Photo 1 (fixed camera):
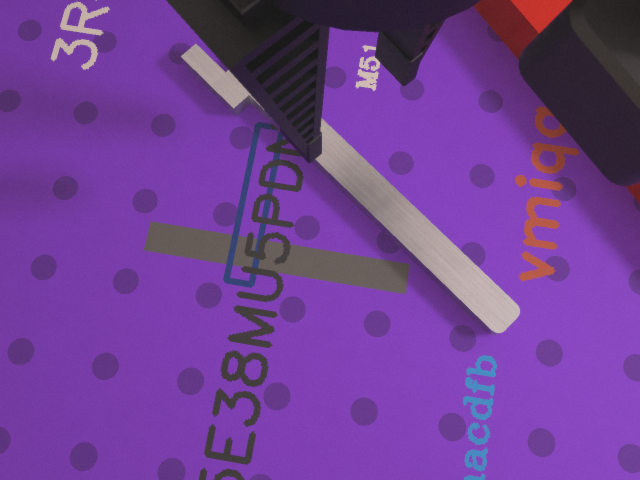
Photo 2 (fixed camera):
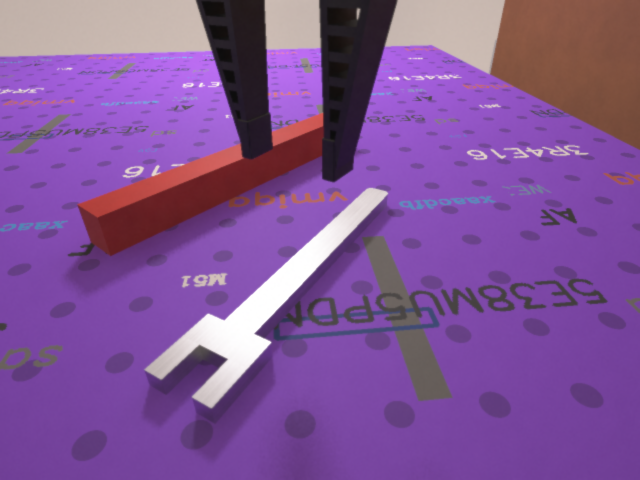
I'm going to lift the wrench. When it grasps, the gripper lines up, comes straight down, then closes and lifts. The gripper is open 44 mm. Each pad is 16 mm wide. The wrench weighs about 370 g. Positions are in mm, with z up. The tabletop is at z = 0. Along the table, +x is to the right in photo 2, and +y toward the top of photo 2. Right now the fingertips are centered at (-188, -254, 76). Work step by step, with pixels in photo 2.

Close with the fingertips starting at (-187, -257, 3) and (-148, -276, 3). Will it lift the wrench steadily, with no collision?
Open fingertips: (302, 277) and (370, 297)
Their height above the table: 3 mm
Way in: a finger hits the wrench at (292, 275).
Answer: No
